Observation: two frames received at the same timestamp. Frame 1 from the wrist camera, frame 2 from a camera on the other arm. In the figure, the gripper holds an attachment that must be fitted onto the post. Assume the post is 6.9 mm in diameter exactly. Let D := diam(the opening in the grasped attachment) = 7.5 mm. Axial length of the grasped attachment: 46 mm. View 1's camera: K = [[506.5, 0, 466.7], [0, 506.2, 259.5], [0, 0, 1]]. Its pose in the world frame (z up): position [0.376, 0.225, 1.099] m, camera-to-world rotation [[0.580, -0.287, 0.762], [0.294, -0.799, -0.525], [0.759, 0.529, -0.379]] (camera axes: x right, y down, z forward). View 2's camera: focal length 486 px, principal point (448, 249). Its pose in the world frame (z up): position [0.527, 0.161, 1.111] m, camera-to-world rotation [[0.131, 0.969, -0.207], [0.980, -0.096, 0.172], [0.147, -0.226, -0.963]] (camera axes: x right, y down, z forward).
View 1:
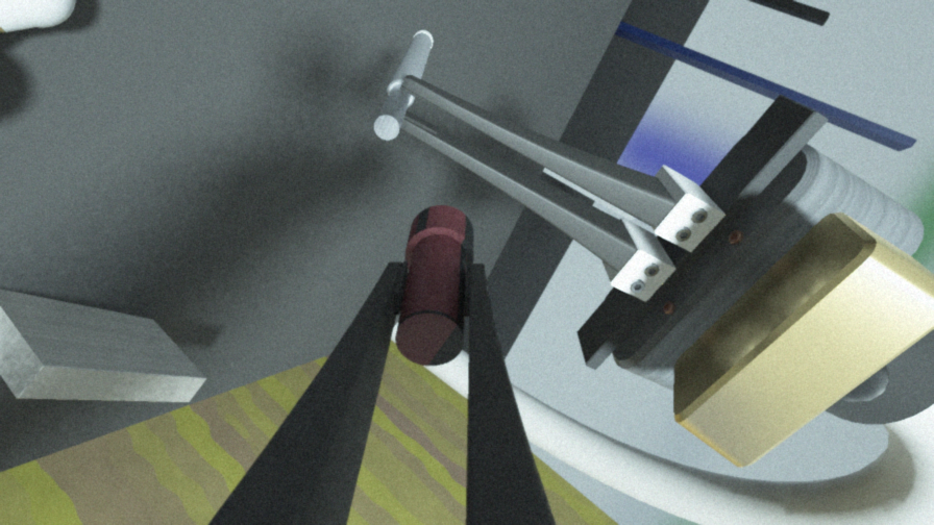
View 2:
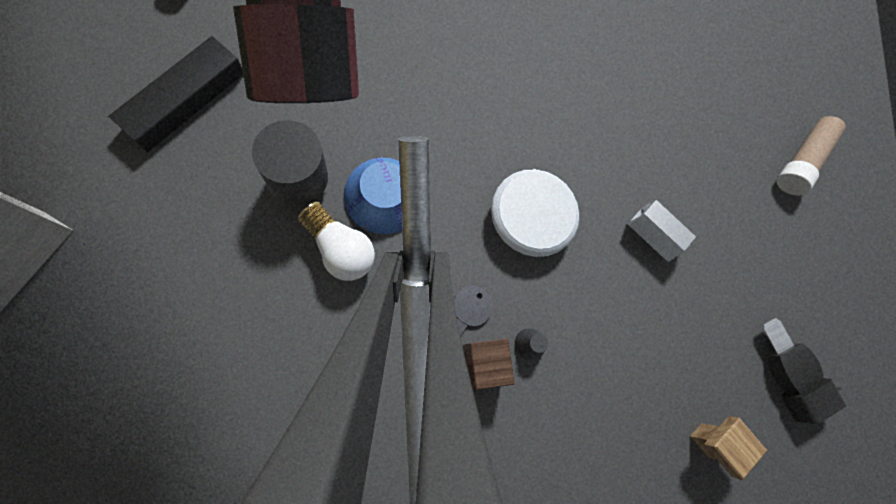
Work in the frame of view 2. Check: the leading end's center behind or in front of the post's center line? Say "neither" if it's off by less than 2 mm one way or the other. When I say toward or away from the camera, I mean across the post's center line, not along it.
In front
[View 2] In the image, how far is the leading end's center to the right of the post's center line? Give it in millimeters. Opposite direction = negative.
-20
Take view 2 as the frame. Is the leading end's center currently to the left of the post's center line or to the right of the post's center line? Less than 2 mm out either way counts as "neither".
Left
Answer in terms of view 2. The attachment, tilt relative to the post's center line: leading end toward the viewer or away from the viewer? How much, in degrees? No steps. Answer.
Toward, 1.1 degrees
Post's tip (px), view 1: (386, 127)
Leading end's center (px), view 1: (442, 233)
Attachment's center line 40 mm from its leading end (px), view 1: (431, 323)
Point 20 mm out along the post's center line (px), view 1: (375, 154)
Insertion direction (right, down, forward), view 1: [0.00, -0.54, 0.84]
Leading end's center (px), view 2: (304, 97)
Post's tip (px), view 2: (413, 138)
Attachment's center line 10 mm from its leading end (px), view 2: (297, 30)
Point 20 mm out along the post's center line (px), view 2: (410, 41)
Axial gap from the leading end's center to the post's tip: 12 mm
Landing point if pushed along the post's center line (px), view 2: (313, 168)
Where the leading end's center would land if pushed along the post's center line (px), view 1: (443, 213)
